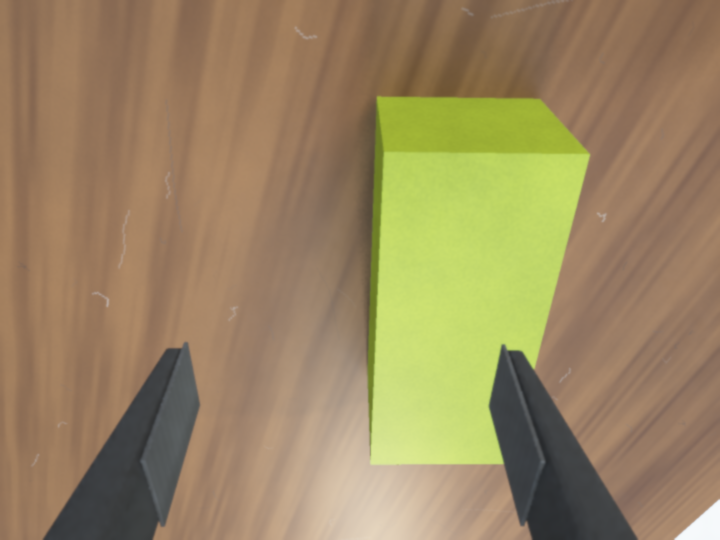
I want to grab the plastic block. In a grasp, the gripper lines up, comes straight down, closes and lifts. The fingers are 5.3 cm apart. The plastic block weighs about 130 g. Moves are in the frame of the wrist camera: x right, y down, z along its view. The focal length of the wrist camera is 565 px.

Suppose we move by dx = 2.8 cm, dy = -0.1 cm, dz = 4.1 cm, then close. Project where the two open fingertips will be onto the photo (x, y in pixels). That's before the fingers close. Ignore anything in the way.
(354, 338) and (565, 340)

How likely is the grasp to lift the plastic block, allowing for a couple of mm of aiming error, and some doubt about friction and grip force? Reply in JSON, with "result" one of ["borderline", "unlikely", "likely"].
{"result": "borderline"}
